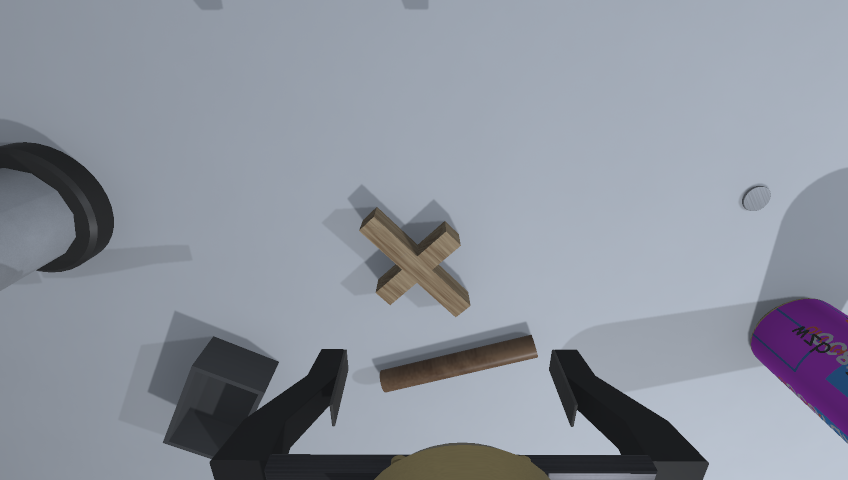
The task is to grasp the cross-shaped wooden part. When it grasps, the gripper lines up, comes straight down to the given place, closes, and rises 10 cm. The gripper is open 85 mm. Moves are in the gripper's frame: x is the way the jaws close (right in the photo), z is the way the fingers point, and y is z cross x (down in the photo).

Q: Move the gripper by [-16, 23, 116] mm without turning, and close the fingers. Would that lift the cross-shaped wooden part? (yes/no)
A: no

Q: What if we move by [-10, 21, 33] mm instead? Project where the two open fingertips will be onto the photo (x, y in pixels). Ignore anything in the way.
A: [341, 348] and [508, 348]

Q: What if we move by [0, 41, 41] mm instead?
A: [365, 367] and [521, 368]
